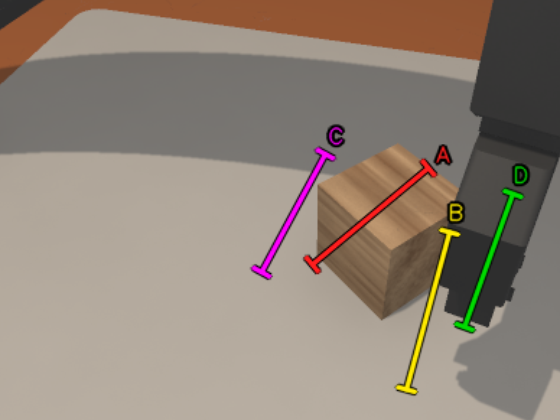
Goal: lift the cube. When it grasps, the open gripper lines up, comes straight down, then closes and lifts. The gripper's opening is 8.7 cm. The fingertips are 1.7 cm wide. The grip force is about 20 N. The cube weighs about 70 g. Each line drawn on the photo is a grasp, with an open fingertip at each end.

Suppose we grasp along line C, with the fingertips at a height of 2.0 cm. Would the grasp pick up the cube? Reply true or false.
false
